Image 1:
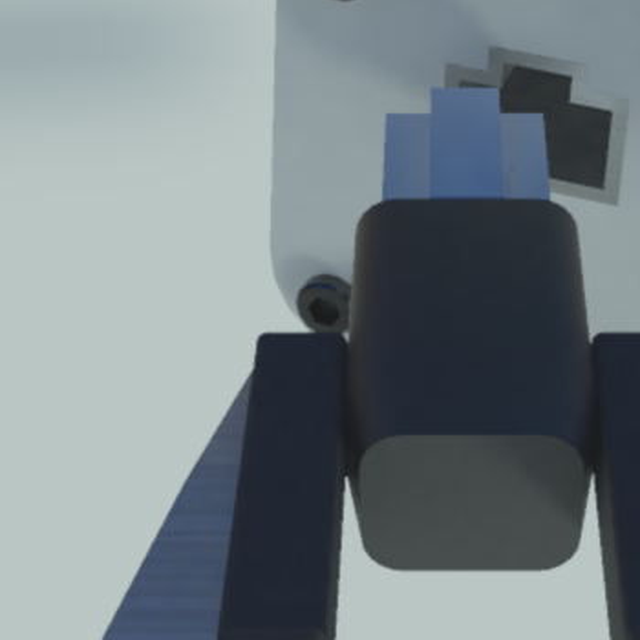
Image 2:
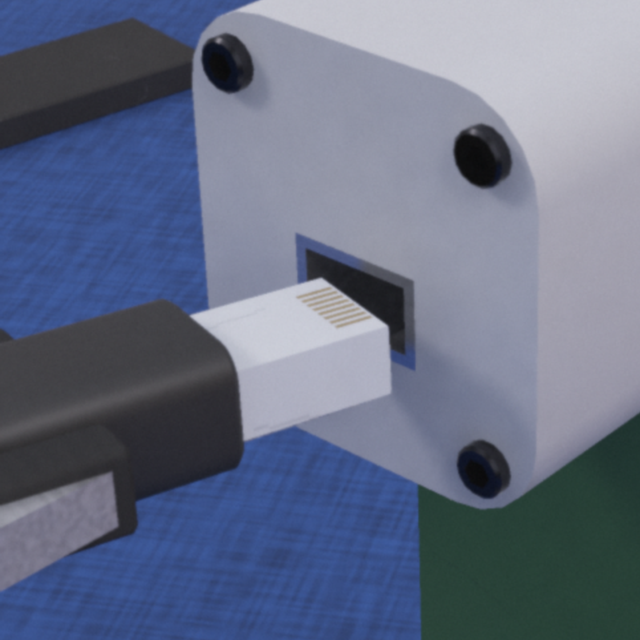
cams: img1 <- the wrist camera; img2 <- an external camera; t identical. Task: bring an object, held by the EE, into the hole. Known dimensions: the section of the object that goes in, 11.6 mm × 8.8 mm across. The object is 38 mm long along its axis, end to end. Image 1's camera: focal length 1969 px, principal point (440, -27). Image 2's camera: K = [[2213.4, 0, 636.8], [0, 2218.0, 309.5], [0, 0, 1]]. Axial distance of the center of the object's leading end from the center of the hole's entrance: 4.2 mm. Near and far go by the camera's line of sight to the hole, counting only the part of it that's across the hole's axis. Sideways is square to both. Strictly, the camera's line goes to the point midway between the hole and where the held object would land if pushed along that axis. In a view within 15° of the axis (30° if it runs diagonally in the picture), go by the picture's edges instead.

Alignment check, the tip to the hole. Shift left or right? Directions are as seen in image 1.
Right
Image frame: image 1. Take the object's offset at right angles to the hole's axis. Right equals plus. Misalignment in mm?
-3.9 mm
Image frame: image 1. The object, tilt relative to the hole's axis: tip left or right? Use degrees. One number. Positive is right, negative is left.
-16.6
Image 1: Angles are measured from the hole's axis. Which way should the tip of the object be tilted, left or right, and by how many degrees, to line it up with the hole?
Right, 16.6 degrees
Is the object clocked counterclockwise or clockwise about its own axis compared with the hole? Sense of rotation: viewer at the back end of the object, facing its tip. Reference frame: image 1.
Counterclockwise
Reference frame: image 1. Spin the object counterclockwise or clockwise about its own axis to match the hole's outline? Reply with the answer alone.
Clockwise
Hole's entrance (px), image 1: (531, 134)
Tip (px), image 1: (464, 149)
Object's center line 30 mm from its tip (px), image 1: (469, 410)
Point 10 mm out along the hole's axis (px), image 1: (495, 200)
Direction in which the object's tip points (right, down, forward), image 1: [0.00, -0.45, 0.89]
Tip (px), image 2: (357, 334)
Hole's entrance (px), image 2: (355, 301)
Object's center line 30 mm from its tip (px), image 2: (35, 431)
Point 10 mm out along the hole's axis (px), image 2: (277, 344)
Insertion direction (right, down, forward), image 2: [0.59, -0.38, 0.71]
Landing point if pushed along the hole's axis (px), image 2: (389, 316)
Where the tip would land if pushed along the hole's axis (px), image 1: (479, 123)
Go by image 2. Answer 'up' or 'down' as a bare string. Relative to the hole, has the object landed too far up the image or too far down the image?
down
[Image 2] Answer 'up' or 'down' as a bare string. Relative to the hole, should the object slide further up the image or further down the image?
up
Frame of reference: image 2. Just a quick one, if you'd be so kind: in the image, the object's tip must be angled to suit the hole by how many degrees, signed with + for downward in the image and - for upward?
-11.8°
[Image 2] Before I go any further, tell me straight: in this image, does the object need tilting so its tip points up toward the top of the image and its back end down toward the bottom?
Yes
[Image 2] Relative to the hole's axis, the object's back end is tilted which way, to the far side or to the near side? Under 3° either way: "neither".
Far side
